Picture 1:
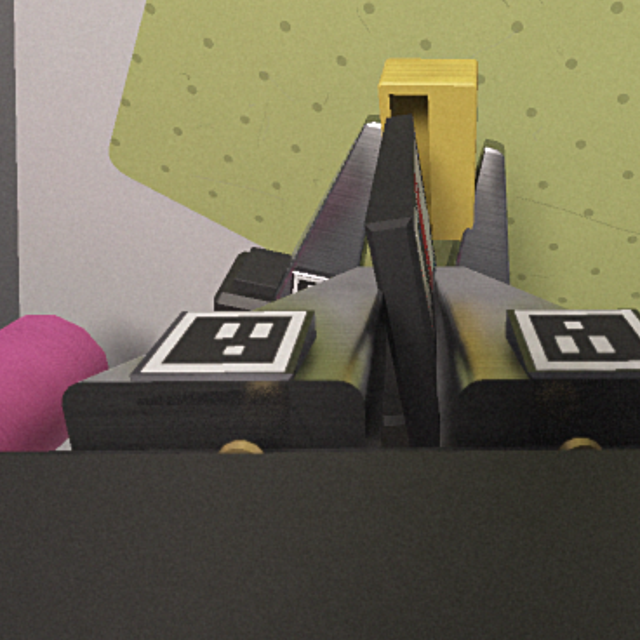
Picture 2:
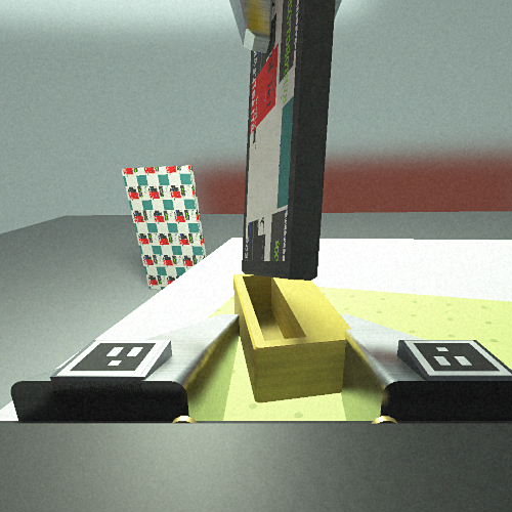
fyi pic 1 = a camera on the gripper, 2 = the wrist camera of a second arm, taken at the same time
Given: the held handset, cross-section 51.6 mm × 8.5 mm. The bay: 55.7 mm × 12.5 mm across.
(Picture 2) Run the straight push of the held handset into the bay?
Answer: No. Swing the held handset's tail end 3° left and 18° towards the camera, pivoting on its leading end. Roll it 8° clockwise, as seen from its tail end. Shift the held handset 2 mm away from the camera. Then slide it straight in.

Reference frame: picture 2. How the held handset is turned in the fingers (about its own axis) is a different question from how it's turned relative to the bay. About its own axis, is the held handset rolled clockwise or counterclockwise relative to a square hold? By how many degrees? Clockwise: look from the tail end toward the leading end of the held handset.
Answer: 9° counterclockwise
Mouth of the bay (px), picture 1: (412, 168)
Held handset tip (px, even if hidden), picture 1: (412, 191)
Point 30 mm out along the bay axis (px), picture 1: (402, 222)
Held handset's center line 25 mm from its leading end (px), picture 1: (412, 216)
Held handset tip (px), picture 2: (272, 276)
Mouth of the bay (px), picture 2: (268, 301)
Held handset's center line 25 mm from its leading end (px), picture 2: (276, 201)
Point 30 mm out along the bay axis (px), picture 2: (268, 215)
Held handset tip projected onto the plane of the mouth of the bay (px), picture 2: (272, 303)
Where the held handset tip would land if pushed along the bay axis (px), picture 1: (414, 174)

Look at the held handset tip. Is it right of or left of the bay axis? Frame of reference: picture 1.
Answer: Right

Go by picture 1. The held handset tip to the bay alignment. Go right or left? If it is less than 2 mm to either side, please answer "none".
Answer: none
